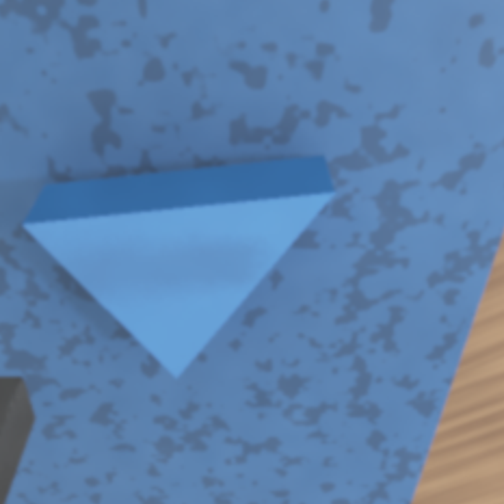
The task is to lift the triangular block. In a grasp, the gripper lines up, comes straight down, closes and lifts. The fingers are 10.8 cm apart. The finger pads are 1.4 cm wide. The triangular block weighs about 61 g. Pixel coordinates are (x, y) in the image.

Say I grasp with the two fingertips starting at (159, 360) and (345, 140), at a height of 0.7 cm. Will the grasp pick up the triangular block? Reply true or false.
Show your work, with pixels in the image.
Way in: clear.
The fingers overlap it by 1.6 cm from their tips.
Width at the pads: 8.6 cm
Once gripped, the pads press on it head-on.
Weight: about 61 g
Center of mass: (179, 251), 2.1 cm horizontally from the middle of where it's gripped
The pads can hold that.
Answer: true
